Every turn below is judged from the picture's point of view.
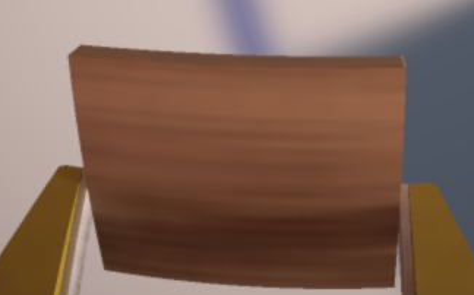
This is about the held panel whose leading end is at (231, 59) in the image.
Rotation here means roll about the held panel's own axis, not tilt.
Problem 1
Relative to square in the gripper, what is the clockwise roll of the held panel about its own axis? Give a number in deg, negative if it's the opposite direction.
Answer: 0

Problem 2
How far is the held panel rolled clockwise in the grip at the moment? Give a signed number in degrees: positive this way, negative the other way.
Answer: 0
